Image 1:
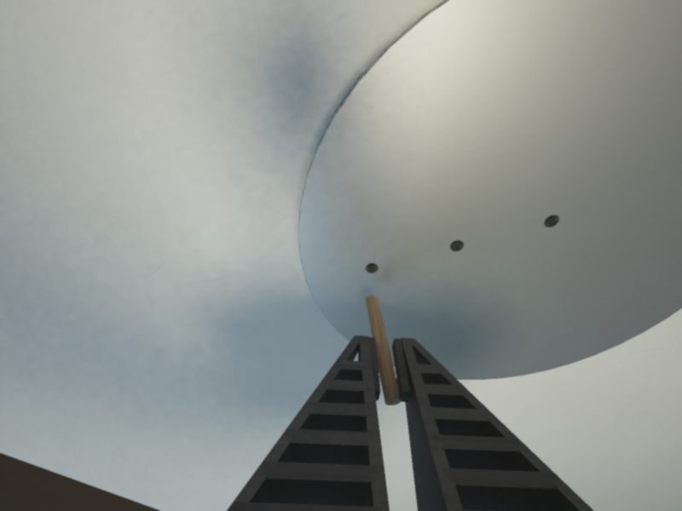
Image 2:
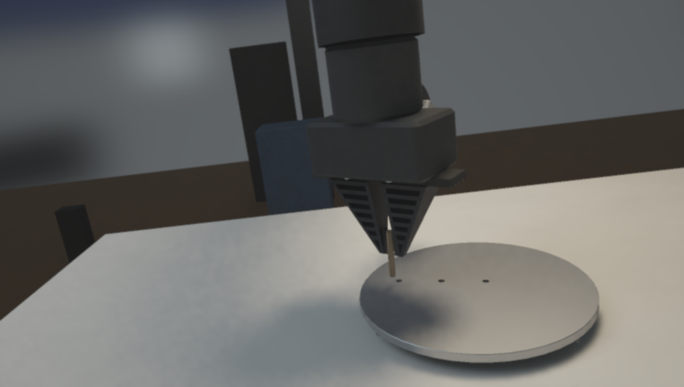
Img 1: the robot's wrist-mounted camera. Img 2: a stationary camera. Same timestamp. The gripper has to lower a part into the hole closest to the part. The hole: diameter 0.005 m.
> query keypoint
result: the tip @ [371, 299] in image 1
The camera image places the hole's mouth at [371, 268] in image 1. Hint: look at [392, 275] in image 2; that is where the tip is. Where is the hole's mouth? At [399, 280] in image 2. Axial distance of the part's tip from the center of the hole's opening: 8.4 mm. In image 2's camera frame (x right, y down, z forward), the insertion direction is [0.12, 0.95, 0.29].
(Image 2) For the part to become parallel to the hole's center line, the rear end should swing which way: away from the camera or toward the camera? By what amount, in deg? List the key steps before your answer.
Tip at [392, 275]
30 mm back along its center line: [390, 241]
If it were straight, that would be at [388, 238]
The difference has a component of 2.4 px toward the camera
At about 0.52 px/mm, that's 2.4 / 0.52 = 4.6 mm
Its rear end leans asin(4.6 / 30) = 9° that way, so its tip points away from the camera
=> 9° away
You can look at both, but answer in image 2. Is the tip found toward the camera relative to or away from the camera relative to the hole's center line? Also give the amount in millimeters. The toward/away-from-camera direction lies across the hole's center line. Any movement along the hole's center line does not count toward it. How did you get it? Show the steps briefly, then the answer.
Image 2: tip at [392, 275], hole at [399, 280]
Image 1: tip at [371, 299], hole at [371, 268]
Let g be the gap along the axis, d the offset away from image 2's camera, and s the offset to the right in image 2
s ≈ -4.6 mm
In image 2 it looks 4.2 mm out along the axis: 0.89 g + 0.45 d = 4.2
In image 1 it looks 11.8 mm out along the axis: 0.61 g - 0.73 d - 0.29 s = 11.8
Solving: g = 8.4 mm, d = -7.3 mm
=> 7.3 mm toward
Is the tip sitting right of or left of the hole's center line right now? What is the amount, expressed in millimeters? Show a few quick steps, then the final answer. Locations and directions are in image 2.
Tip at [392, 275], hole at [399, 280]
Gap along the axis ≈ 8.4 mm
Pushed straight in, it lands at [393, 285]
Its miss has a component of 6.0 px left
Scale that way ≈ 1.31 px/mm
Offset = 6.0 / 1.31 = 4.6 mm
=> 4.6 mm left
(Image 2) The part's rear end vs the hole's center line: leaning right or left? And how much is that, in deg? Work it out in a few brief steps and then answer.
Tip at [392, 275]
30 mm back along its center line: [390, 241]
If it were straight, that would be at [388, 238]
The difference has a component of 1.2 px right
At about 1.37 px/mm, that's 1.2 / 1.37 = 0.9 mm
Its rear end leans asin(0.9 / 30) = 2° that way, so its tip points left
=> 2° right
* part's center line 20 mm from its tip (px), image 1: [381, 345]
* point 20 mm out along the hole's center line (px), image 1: [376, 304]
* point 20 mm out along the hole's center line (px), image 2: [396, 256]
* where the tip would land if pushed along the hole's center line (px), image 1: [369, 285]
